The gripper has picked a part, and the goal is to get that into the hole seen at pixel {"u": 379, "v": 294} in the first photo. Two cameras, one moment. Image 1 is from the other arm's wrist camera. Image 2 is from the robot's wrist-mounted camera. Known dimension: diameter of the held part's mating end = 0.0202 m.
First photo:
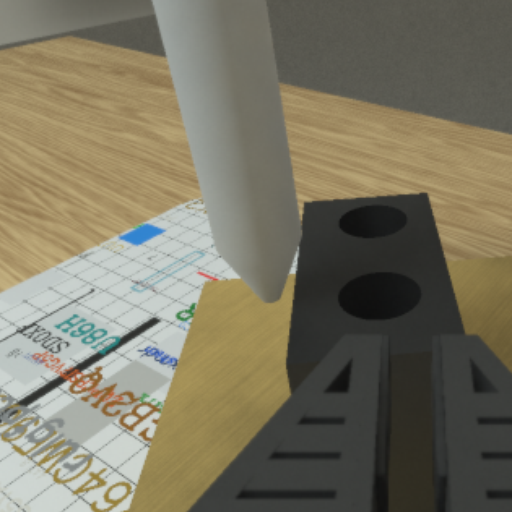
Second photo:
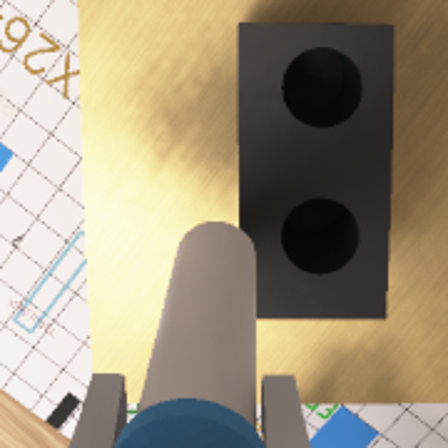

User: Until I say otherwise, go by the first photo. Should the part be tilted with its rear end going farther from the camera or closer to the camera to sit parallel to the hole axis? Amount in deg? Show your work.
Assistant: If it were straight, the part would be seen about 56° from end-on
It's seen about 51° from end-on
Its rear end leans 56 - 51 = 5° closer to the camera, so its tip points farther from the camera
Answer: 5° farther
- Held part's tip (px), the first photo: (271, 296)
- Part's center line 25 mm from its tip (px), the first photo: (254, 213)
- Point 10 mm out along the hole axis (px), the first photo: (377, 261)
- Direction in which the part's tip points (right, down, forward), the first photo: [0.03, 0.82, 0.57]
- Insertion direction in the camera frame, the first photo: [0.04, 0.87, 0.49]
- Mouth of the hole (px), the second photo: (320, 236)
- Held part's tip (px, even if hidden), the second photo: (219, 235)
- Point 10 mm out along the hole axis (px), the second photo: (323, 245)
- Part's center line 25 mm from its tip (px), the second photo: (214, 269)
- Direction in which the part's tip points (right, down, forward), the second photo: [0.04, -0.34, 0.94]
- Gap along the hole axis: 1.8 mm
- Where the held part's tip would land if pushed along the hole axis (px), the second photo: (219, 234)
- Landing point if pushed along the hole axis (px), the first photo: (272, 302)
